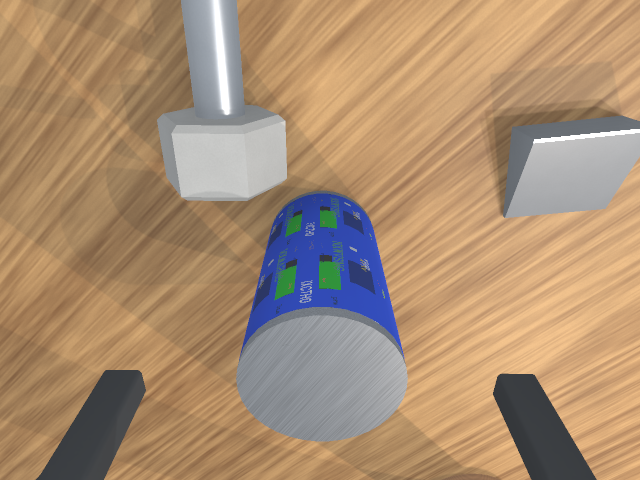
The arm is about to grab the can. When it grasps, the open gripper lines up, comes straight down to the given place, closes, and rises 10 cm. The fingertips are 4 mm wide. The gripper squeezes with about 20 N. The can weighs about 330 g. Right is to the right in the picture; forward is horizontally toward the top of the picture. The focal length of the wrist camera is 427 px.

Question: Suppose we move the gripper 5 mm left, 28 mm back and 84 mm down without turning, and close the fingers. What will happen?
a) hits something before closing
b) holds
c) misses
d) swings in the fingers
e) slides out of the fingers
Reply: e
